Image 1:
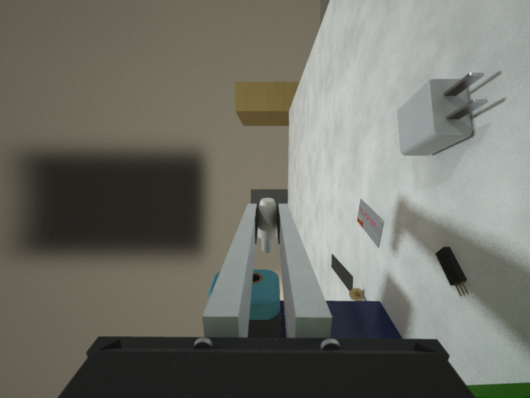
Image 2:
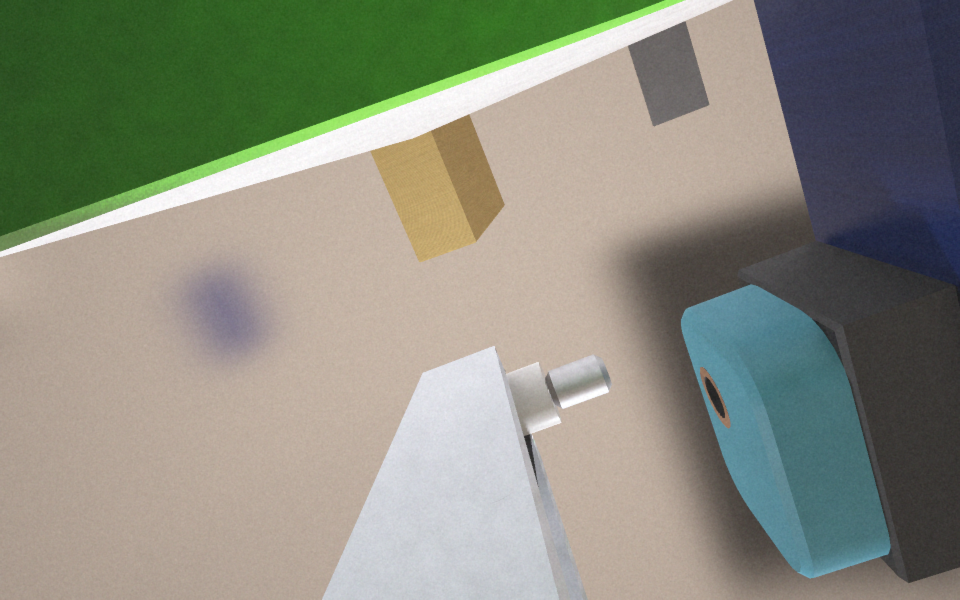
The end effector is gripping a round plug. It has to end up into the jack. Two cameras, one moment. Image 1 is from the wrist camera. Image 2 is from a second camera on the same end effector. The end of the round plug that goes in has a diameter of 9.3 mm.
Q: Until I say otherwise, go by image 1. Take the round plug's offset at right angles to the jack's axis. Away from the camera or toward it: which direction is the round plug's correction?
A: Toward the camera.
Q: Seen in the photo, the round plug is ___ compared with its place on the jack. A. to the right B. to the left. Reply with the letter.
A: A
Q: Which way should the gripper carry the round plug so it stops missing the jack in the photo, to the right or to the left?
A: It should carry it to the left.
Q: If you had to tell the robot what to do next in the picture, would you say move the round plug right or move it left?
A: I'd say move it left.
